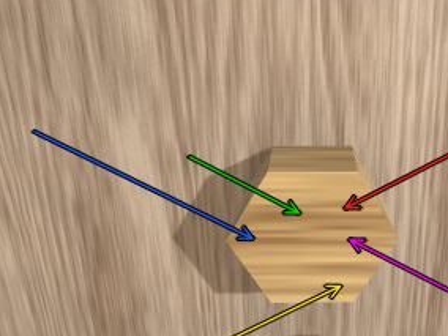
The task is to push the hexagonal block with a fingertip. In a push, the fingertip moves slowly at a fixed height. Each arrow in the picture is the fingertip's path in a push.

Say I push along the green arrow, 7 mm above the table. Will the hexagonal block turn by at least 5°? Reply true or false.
false

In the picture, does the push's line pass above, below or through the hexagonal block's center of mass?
Through it

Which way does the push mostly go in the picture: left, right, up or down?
right

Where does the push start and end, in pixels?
From (189, 156) to (298, 212)
